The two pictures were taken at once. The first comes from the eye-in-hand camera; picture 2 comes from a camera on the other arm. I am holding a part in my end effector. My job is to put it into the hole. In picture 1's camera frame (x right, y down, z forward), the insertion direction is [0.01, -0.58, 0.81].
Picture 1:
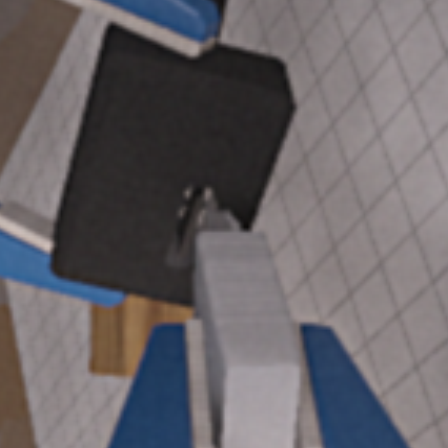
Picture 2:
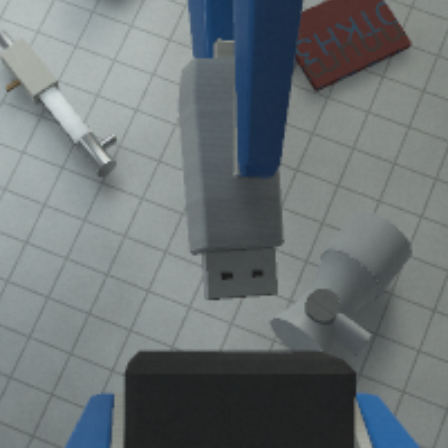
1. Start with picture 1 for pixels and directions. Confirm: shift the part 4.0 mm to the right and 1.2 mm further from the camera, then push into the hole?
No. That move goes the wrong way. Swing the part's back end 3° to the left and 4° further from the camera, pivoting on its tip. Turn it 14° clockwise, as seen from its back end. Shift the part 4.0 mm to the left and 1.2 mm further from the camera. Then push it straight in.
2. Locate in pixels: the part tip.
[221, 254]
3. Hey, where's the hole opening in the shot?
[192, 229]
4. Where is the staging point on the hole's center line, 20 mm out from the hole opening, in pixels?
[198, 298]
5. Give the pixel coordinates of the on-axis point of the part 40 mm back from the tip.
[256, 402]
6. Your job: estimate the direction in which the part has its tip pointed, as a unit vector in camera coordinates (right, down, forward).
[-0.04, -0.52, 0.85]
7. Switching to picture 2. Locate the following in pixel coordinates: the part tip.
[239, 297]
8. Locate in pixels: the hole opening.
[254, 352]
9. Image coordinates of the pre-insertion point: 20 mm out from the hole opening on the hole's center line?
[256, 246]
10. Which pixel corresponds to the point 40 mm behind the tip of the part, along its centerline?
[224, 82]
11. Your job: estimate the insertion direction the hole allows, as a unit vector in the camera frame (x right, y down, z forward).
[0.00, 0.99, 0.15]
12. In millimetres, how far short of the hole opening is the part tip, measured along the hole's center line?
10.4 mm
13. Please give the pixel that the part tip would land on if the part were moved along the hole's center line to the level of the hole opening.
[239, 351]
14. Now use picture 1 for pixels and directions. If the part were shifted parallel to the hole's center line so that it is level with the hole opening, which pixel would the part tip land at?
[218, 219]
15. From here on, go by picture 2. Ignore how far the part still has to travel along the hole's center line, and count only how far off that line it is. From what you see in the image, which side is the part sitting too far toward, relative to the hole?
The left
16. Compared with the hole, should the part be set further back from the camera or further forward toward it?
Further forward
